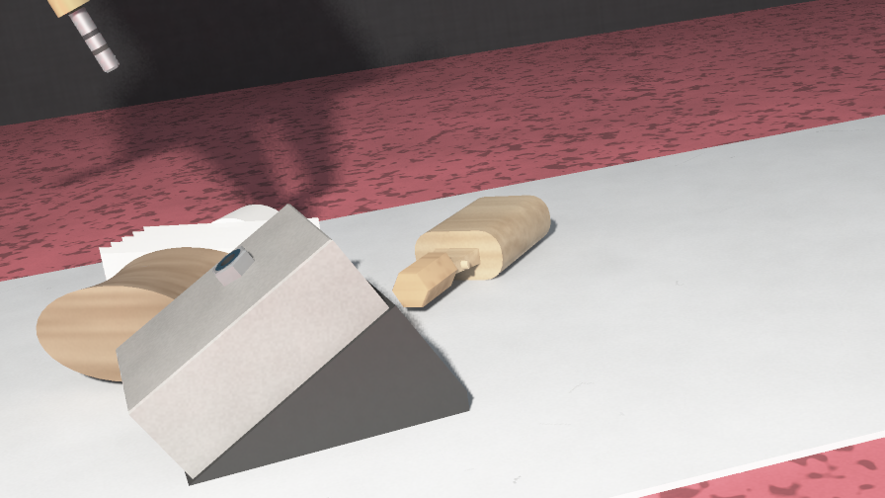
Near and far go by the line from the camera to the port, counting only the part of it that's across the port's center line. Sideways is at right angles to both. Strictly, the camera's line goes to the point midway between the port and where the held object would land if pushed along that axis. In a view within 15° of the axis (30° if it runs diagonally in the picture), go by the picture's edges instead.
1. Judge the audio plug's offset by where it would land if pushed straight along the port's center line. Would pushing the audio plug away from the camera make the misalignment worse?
Yes
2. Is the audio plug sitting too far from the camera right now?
Yes
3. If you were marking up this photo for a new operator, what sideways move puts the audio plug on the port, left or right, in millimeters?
Left, 8.1 mm
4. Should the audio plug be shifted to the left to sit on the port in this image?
Yes
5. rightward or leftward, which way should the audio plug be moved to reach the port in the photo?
leftward
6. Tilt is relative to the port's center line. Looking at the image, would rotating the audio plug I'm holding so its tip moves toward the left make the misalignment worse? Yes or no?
Yes
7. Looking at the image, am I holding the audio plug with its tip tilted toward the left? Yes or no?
Yes
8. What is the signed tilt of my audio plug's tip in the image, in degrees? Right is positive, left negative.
-9°
